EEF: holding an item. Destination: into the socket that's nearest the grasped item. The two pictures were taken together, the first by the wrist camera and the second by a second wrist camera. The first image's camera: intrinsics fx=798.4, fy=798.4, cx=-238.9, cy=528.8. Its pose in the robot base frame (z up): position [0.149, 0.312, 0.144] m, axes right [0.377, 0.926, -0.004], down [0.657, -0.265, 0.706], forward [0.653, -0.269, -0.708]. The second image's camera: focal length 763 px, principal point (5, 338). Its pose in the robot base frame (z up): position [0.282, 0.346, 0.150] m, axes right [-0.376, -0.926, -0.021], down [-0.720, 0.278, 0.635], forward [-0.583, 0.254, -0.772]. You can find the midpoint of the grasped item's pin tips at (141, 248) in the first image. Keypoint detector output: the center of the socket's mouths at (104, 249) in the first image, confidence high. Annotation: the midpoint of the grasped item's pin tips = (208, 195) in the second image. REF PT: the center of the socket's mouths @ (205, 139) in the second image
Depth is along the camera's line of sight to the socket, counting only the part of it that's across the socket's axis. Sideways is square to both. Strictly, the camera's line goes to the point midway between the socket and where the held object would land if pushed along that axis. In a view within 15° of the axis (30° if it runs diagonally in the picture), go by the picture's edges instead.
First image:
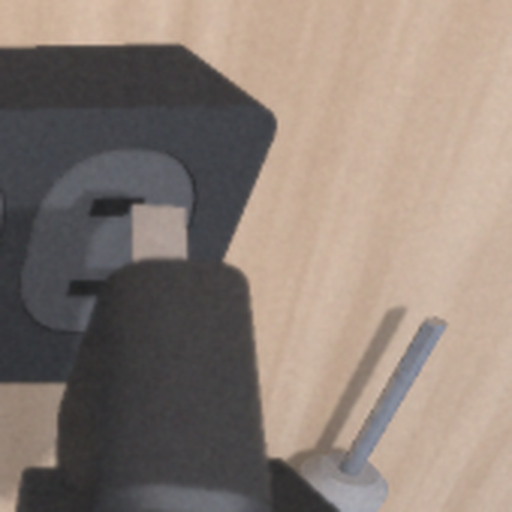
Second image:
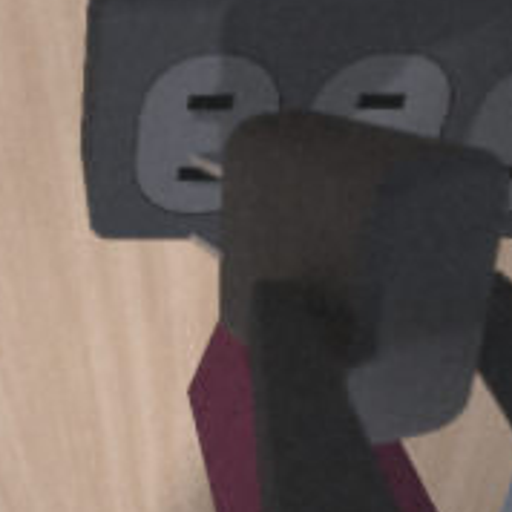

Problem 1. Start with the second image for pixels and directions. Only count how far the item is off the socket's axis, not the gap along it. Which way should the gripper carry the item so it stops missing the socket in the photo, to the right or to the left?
It should carry it to the right.
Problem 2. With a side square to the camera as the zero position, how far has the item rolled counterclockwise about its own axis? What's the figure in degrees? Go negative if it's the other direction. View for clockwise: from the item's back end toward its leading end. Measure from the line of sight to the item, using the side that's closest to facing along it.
32
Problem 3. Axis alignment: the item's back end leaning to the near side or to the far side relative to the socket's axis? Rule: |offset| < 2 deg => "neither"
Near side
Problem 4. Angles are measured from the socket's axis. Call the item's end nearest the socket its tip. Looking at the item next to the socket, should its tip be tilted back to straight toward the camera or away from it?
Its tip should be tilted back toward the camera.
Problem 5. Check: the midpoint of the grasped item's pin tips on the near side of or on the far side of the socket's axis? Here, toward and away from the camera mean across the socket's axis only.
Far side
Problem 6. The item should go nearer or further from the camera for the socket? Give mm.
Nearer, 4.2 mm.
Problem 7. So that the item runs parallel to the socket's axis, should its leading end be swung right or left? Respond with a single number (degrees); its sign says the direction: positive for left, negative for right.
-18
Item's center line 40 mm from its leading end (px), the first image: (143, 492)
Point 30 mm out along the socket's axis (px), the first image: (177, 361)
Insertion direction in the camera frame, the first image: [0.00, -0.71, 0.71]
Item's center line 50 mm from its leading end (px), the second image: (422, 307)
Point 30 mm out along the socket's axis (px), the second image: (244, 234)
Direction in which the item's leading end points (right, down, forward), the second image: [-0.20, -0.40, 0.90]
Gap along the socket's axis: 10.3 mm
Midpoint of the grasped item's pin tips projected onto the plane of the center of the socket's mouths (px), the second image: (197, 166)
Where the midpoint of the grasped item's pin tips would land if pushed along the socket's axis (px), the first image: (117, 216)
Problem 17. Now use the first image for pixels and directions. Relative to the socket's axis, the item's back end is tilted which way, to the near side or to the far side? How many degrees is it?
Far side, 2 deg
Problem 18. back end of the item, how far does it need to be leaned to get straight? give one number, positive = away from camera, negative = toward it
-2°
